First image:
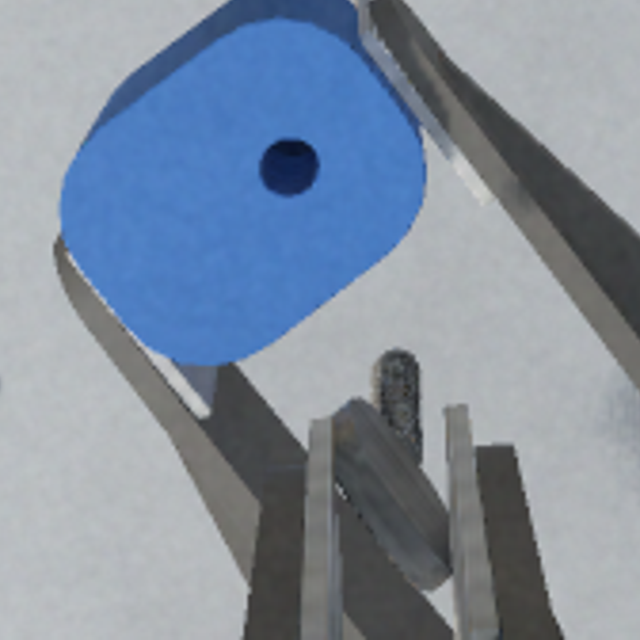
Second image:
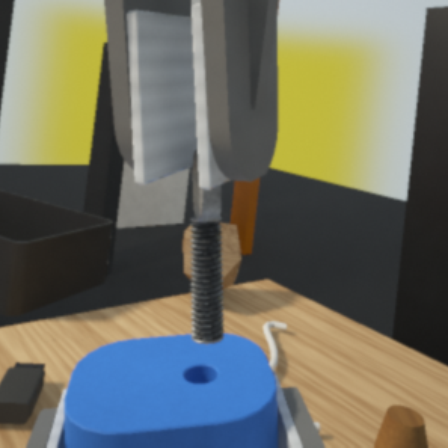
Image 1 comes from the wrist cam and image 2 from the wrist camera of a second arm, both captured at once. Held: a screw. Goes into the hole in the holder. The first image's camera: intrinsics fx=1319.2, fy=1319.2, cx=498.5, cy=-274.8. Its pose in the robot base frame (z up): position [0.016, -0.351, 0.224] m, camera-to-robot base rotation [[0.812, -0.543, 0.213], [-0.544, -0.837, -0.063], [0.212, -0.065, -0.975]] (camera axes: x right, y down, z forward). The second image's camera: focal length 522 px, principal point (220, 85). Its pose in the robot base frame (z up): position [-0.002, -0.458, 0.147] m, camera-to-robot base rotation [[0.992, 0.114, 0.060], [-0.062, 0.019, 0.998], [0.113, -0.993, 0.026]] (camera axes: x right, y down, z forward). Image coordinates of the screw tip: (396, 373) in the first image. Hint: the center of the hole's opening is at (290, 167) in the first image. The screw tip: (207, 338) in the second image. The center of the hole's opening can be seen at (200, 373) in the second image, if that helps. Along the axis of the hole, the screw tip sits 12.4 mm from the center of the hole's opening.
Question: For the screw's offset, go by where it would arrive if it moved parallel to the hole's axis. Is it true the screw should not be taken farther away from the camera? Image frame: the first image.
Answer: Yes
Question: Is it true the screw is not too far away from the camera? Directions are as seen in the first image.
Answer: No
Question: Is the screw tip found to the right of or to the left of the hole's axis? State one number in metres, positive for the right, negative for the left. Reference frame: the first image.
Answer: 0.0091
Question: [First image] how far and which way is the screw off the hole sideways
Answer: 9.1 mm right
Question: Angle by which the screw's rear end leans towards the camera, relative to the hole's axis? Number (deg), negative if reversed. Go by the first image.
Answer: 5
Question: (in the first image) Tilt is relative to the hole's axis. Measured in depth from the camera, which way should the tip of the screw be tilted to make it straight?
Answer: Toward the camera
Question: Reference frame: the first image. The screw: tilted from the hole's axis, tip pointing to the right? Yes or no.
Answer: yes
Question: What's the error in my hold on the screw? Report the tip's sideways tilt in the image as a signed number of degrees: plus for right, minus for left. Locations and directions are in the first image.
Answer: 3°
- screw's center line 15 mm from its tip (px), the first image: (392, 469)
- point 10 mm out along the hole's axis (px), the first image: (283, 213)
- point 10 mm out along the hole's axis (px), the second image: (199, 305)
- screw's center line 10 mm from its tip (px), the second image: (206, 252)
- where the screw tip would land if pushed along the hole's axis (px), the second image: (210, 441)
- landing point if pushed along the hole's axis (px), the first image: (391, 300)
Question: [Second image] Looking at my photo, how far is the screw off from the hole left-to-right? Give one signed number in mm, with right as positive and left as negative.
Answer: +1.0 mm
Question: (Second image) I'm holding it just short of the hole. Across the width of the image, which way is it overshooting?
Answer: To the right.
